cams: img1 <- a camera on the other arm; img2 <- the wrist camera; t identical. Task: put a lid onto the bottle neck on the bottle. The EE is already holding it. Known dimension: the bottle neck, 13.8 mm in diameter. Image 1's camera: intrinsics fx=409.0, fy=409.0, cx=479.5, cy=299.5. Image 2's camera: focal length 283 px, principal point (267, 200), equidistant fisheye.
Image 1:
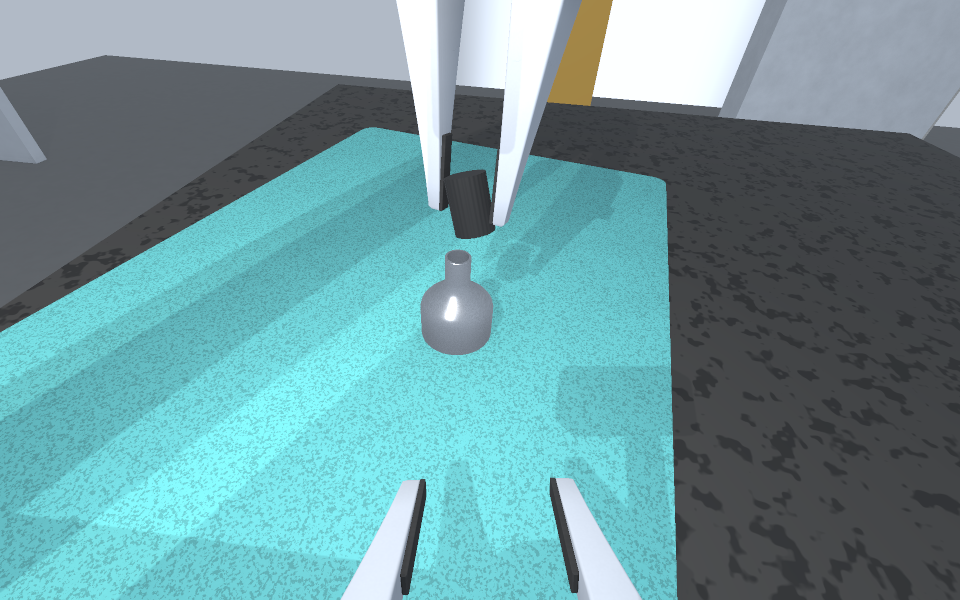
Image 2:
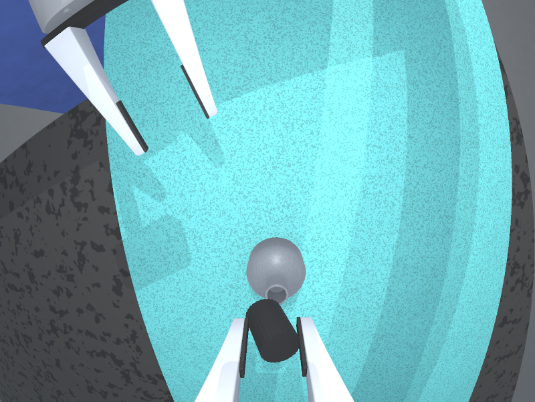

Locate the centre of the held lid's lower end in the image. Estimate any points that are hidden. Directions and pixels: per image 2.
(263, 313)

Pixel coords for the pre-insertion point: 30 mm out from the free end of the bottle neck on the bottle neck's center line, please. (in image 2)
(277, 322)

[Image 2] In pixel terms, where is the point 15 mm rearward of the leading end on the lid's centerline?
(272, 330)

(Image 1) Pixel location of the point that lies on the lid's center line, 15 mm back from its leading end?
(469, 202)

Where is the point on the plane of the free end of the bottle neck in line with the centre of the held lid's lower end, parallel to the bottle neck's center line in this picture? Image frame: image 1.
(474, 256)

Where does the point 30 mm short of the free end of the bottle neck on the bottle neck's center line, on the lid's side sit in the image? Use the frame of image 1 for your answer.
(459, 203)

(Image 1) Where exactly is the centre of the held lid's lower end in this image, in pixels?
(475, 232)

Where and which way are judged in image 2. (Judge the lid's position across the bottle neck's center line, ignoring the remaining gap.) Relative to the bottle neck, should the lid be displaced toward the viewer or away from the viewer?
Toward the viewer

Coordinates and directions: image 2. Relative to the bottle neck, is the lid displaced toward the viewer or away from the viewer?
Away from the viewer

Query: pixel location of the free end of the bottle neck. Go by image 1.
(458, 256)

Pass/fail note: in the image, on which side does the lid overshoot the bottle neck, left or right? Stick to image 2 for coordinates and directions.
Left

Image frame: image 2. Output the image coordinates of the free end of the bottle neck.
(276, 295)

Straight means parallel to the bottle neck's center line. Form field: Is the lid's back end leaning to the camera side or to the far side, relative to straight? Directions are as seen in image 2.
The back end leans 8° to the far side.

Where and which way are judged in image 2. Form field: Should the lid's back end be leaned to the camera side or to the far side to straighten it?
The back end should be leaned 8° to the camera side.

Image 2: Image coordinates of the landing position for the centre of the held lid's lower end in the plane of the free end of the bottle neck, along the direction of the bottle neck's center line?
(264, 300)

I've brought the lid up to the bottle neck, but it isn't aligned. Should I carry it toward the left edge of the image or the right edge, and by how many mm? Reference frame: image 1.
The left edge, 8.3 mm

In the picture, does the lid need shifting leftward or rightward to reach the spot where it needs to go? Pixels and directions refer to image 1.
It needs shifting leftward.
